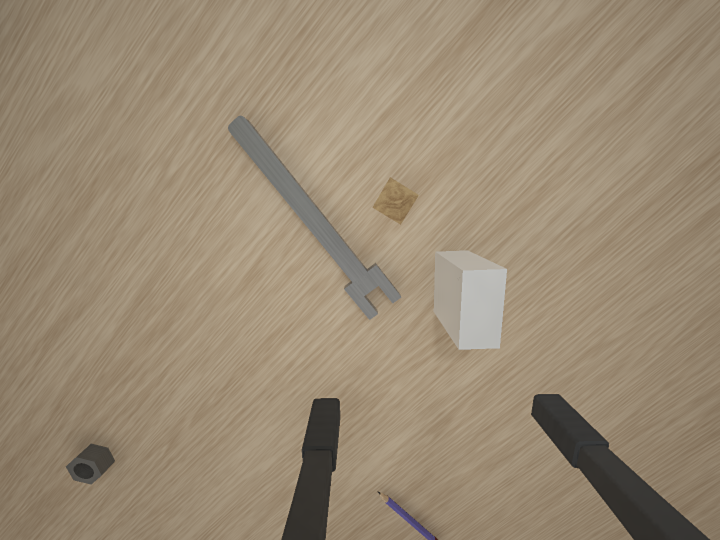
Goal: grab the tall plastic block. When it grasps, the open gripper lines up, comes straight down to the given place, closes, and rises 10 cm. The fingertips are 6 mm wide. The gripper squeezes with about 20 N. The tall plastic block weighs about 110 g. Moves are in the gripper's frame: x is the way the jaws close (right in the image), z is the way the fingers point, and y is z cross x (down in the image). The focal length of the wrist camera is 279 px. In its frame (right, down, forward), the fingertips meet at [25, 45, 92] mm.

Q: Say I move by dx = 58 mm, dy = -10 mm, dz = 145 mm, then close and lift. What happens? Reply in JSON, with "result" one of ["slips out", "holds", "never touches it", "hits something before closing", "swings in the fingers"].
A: {"result": "holds"}
